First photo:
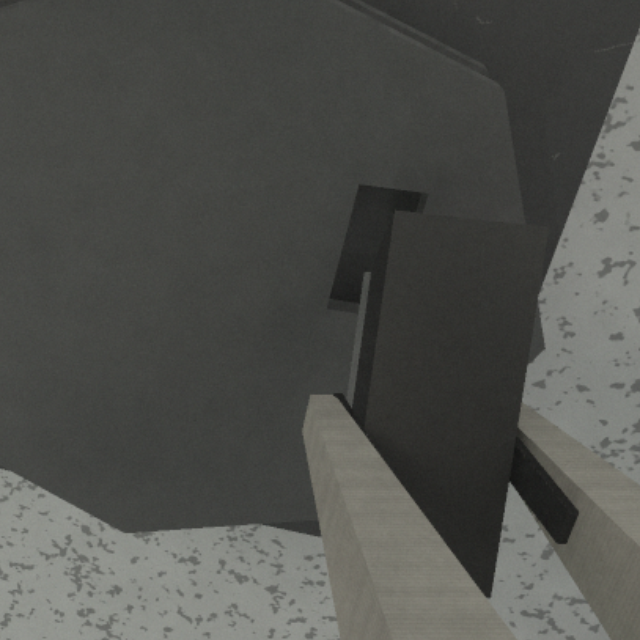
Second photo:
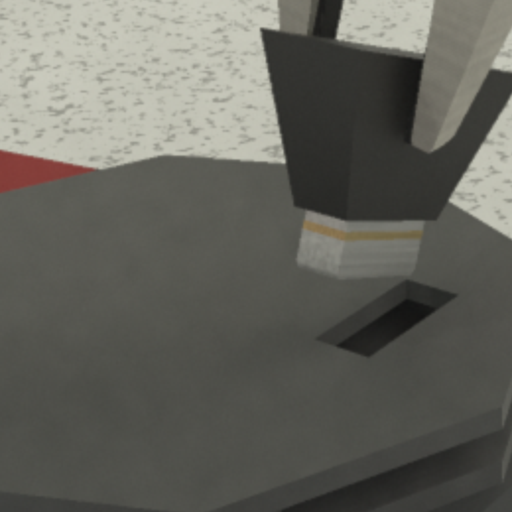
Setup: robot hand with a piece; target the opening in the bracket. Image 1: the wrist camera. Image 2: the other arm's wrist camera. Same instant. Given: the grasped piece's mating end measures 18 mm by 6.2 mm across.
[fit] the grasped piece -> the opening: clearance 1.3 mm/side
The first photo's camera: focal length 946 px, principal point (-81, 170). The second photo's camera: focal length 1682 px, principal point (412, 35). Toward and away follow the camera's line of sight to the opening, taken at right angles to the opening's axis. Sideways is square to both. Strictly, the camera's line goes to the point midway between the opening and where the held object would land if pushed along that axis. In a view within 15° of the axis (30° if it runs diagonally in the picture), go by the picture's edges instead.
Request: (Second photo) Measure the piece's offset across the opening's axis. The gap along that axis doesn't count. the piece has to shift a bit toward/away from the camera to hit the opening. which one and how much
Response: away, 6.5 mm

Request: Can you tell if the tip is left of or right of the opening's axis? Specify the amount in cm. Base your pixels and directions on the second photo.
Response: Left, 0.40 cm

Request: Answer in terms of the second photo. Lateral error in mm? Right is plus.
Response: -4.0 mm

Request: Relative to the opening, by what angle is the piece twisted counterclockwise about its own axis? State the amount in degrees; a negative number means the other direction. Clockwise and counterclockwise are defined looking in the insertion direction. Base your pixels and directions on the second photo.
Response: 2

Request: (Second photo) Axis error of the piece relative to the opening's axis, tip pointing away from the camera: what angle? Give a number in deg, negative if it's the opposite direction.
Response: -17

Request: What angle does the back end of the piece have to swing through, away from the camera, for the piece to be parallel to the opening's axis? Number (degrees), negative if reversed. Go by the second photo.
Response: -17

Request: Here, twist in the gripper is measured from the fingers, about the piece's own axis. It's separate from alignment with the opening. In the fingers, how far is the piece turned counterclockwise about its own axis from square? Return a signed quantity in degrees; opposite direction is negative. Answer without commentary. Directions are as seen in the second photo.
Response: -5
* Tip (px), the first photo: (378, 339)
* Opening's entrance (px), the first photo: (375, 253)
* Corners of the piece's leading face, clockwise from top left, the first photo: (363, 274), (411, 280), (393, 404), (346, 397)
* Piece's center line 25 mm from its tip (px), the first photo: (434, 396)
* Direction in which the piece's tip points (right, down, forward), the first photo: [0.23, -0.08, 0.97]
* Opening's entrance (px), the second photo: (388, 316)
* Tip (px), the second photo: (356, 271)
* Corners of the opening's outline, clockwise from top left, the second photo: (313, 339), (406, 279), (459, 295), (368, 357)
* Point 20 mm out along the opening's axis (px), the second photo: (385, 175)
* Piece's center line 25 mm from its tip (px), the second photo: (395, 76)
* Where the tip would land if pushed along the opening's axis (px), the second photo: (358, 341)
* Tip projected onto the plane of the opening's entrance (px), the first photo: (368, 299)
